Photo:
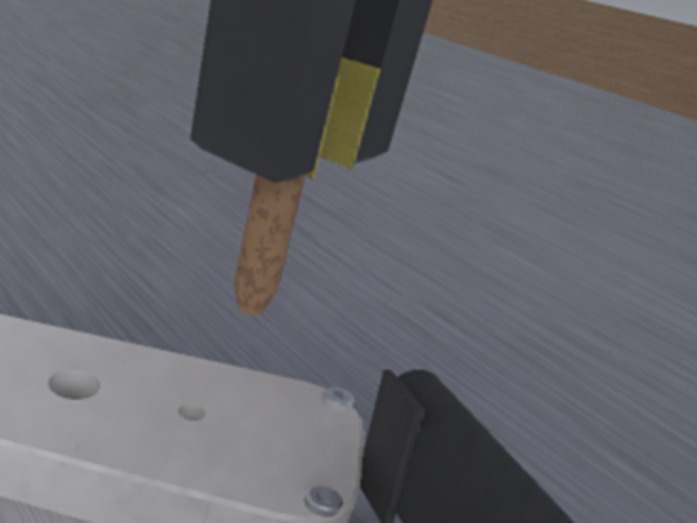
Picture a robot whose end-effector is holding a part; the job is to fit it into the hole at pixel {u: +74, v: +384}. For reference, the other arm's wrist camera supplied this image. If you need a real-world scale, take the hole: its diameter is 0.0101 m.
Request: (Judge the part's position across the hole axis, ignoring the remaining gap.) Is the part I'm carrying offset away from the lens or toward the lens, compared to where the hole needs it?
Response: It's offset away from the lens.

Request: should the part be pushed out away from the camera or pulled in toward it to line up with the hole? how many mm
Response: pulled in toward the camera, 22 mm

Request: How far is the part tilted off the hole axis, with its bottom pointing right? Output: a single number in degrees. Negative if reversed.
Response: 0

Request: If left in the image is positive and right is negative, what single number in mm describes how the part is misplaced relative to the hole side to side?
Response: -32 mm

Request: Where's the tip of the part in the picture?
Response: (251, 308)

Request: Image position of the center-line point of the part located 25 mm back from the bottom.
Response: (277, 189)

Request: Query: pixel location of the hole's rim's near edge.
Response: (69, 399)

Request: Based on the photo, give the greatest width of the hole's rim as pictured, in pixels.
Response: 52 px

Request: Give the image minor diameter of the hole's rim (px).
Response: 30 px

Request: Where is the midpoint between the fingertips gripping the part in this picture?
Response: (286, 154)

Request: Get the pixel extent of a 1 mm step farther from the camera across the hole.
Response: 3.0

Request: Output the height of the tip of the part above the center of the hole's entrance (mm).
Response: 9 mm

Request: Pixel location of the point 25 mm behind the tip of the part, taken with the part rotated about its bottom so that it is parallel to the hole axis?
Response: (277, 189)

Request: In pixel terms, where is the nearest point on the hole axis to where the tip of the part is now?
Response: (77, 345)

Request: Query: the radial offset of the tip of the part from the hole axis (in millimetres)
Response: 39 mm
